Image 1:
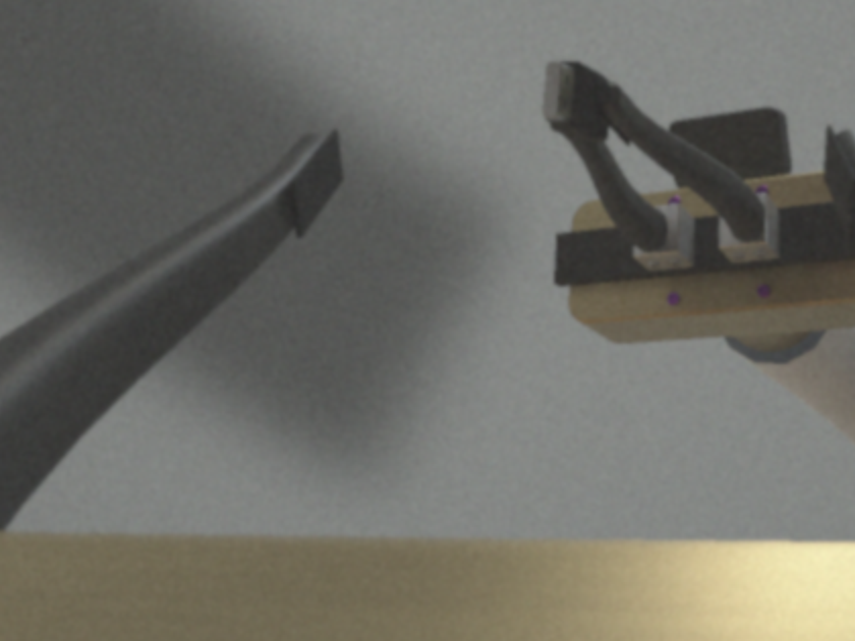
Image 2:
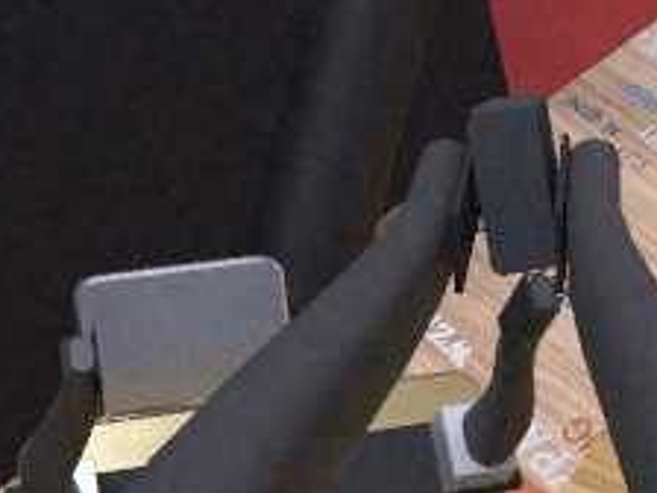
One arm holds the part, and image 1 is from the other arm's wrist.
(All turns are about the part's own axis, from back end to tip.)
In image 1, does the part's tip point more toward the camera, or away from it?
toward

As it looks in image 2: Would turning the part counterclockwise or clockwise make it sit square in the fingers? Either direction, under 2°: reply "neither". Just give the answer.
clockwise

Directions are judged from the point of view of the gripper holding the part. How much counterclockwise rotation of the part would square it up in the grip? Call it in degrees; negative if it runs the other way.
-9

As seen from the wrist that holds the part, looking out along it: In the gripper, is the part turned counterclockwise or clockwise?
counterclockwise

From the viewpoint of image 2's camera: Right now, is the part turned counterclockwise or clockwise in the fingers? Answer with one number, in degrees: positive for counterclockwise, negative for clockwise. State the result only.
9
